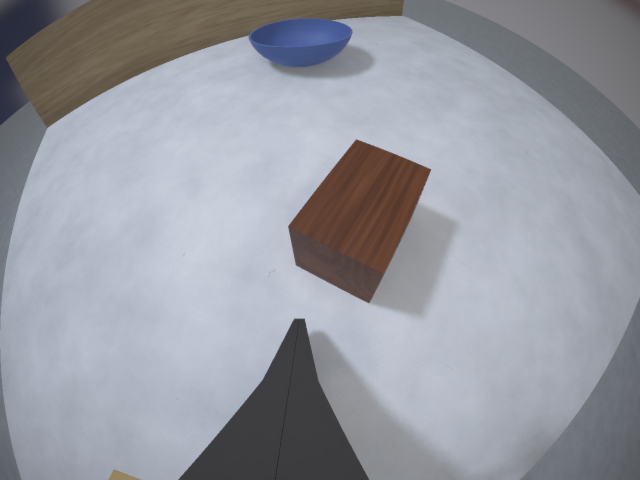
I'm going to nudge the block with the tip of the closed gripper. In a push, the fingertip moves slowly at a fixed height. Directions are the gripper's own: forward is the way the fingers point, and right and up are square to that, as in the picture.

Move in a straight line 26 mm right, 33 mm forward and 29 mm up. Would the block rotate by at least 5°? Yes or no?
No
